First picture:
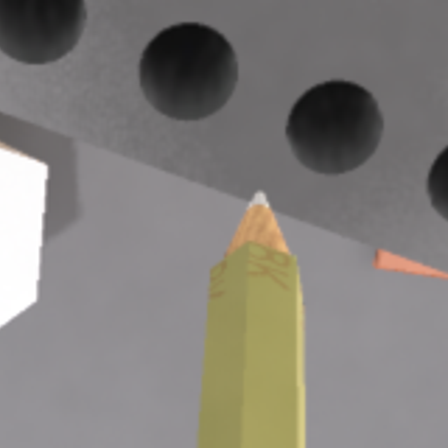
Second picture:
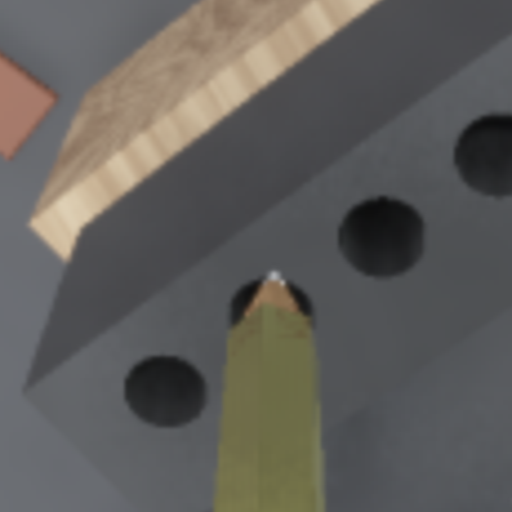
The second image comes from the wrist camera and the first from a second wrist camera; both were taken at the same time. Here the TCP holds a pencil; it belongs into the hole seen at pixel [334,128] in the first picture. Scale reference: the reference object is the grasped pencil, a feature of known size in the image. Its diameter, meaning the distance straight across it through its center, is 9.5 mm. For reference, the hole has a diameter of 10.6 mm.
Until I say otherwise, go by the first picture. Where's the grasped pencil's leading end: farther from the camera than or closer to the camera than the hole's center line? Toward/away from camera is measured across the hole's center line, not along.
Farther
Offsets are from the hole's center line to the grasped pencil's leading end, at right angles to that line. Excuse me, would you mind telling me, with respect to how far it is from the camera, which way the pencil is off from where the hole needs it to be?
Too far from the camera
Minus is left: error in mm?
-9.8 mm
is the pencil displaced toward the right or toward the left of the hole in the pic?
toward the left
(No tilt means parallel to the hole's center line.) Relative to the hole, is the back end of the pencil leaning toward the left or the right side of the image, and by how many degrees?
Toward the left side, 6.5 degrees
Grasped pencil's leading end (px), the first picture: x=259, y=196
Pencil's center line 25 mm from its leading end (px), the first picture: x=256, y=303
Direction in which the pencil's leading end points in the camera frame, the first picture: [0.04, -0.58, 0.81]
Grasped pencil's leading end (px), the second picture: x=274, y=275
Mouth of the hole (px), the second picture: x=271, y=316
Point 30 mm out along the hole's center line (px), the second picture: x=259, y=447
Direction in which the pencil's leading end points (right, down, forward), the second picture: [0.01, -0.39, 0.92]
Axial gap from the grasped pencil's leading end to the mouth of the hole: 8.6 mm
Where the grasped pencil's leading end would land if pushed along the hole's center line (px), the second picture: x=277, y=243
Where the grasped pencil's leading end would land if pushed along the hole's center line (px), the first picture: x=251, y=165
